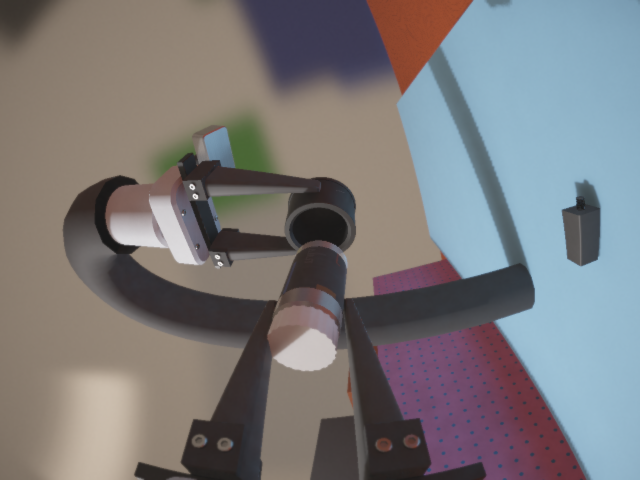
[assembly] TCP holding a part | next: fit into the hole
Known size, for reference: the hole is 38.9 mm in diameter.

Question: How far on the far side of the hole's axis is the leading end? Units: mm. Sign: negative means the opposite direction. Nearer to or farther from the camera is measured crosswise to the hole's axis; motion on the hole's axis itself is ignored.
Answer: 0.5
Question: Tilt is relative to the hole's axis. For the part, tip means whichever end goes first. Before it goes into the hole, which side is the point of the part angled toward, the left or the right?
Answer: It's angled toward the right.
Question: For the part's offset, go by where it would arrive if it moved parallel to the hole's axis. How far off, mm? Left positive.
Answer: -1.9 mm
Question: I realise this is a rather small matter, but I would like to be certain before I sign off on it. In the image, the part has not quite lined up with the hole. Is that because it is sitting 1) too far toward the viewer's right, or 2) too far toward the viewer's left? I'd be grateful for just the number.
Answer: 1
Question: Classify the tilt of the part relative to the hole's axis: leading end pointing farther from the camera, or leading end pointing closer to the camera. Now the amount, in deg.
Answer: 11 deg farther
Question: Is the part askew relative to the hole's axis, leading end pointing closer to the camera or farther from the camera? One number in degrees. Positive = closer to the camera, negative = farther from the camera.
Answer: -11
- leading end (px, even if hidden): (321, 262)
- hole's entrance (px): (320, 232)
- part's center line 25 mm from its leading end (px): (315, 286)
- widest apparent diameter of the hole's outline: 56 px
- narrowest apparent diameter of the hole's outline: 44 px
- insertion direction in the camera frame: [0.04, -0.65, 0.76]
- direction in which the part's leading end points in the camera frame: [0.13, -0.48, 0.87]
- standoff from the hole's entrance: 28.4 mm
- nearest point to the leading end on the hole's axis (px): (318, 261)
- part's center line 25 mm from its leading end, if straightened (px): (319, 293)
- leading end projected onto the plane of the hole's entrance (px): (322, 233)
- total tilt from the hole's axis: 13 deg
